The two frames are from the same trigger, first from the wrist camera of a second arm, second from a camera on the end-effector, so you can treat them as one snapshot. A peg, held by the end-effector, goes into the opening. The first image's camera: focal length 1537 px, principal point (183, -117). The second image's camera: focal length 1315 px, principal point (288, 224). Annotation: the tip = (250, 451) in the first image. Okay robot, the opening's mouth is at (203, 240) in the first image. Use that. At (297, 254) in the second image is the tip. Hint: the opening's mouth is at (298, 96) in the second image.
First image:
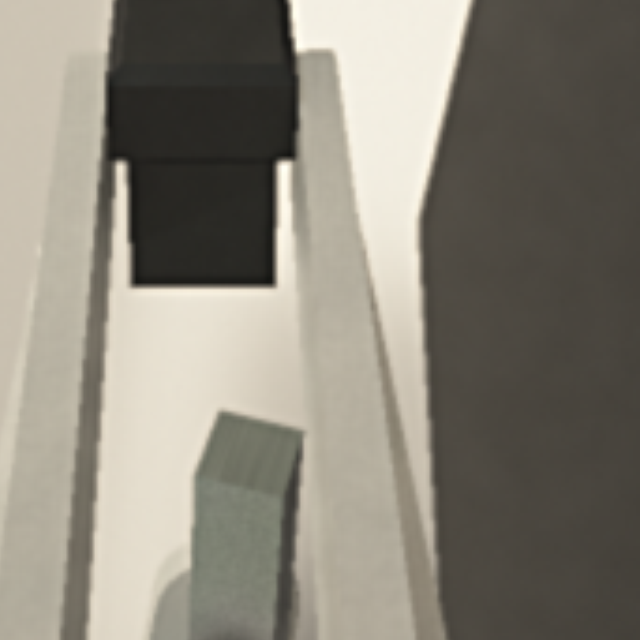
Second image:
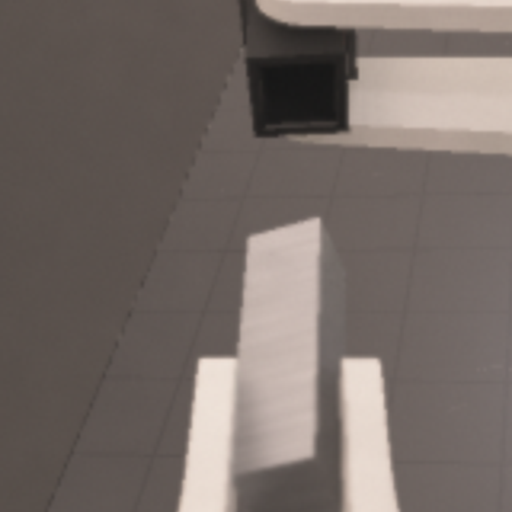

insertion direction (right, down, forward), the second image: [0.01, -0.65, 0.76]

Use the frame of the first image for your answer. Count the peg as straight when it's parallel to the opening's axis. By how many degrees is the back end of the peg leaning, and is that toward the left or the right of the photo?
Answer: 2°, toward the left.

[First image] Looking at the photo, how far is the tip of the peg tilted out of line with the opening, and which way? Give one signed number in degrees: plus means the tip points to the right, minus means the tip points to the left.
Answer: 2°
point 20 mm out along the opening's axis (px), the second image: (297, 189)

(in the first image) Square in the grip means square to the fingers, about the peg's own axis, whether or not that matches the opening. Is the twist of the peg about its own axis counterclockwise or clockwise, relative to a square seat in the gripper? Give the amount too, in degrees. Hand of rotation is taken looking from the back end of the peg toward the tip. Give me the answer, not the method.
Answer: 21° counterclockwise
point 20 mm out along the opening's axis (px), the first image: (204, 401)

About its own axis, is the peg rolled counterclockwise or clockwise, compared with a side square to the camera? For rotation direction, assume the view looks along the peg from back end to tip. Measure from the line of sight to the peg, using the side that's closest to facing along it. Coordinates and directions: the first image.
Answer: counterclockwise
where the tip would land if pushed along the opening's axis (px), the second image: (299, 123)
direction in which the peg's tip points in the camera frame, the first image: [0.02, -0.90, -0.44]
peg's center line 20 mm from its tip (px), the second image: (292, 370)

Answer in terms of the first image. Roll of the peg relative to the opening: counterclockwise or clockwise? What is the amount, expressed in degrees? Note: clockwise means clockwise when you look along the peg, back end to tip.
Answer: 17° counterclockwise
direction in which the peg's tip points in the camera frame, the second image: [0.04, -0.63, 0.78]
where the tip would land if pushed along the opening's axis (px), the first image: (252, 239)
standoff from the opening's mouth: 27 mm
